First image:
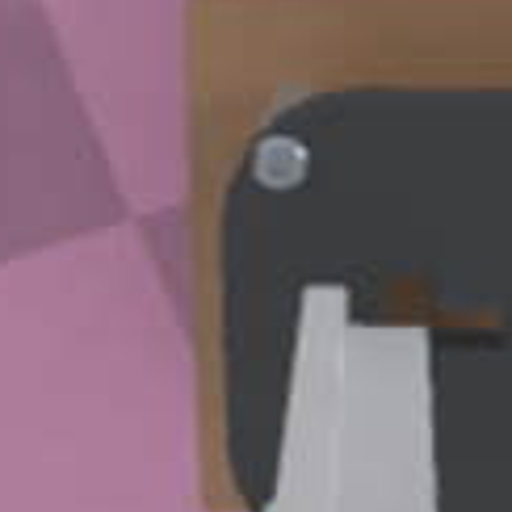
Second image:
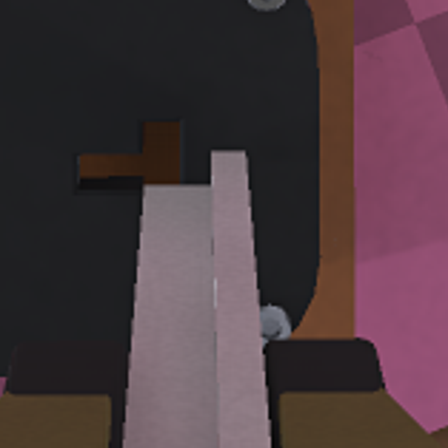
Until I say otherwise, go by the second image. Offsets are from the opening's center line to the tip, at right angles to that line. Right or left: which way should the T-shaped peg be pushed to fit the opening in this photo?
It should be pushed to the left.
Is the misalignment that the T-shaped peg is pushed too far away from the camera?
Yes
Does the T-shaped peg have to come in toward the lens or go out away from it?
in
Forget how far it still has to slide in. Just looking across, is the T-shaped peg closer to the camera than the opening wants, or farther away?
farther away
